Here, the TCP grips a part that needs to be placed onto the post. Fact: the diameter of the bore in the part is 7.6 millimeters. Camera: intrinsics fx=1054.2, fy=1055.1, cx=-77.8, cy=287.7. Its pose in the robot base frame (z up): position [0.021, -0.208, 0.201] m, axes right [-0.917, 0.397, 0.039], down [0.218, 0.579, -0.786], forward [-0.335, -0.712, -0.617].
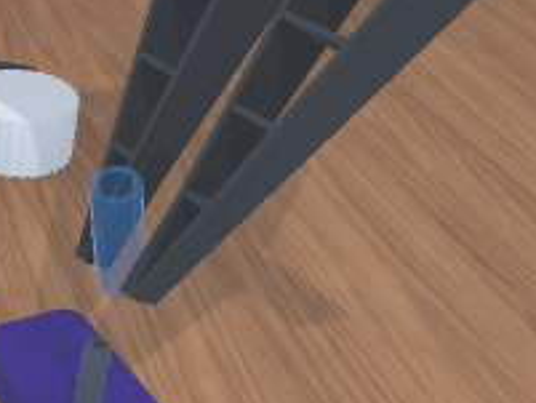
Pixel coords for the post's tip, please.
(98,344)
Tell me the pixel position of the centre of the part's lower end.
(120,280)
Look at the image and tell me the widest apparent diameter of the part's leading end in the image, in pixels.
49
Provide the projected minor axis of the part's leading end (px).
37
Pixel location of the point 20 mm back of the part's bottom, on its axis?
(117,220)
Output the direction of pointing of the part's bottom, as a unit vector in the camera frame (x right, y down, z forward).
[0.17, 0.63, 0.76]
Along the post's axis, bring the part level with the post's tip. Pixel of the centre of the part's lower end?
(107,348)
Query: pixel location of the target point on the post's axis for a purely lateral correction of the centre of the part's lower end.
(111,276)
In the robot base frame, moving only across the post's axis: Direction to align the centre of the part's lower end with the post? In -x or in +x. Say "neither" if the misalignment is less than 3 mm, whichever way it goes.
neither
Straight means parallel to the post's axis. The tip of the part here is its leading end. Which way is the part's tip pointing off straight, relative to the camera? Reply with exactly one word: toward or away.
away
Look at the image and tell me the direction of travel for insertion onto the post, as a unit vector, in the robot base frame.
[0.00, 0.00, -1.00]
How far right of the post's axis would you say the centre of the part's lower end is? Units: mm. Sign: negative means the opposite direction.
2
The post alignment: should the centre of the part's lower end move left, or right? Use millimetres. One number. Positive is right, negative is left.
-2
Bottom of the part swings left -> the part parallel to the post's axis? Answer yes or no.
Yes
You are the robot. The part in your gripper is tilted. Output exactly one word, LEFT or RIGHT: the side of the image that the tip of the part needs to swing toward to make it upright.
LEFT
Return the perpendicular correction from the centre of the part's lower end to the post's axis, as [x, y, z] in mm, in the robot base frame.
[1.1, -2.2, 0.0]
